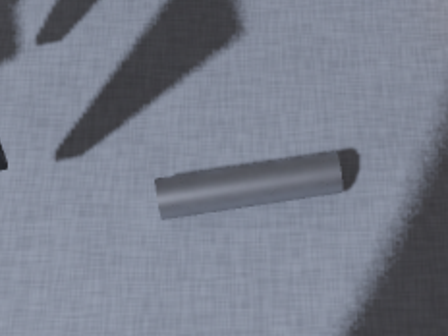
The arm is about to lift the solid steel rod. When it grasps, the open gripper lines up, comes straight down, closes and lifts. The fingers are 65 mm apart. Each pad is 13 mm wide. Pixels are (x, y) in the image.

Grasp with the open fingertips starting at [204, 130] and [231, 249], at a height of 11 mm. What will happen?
It's held firmly, and lifts cleanly.
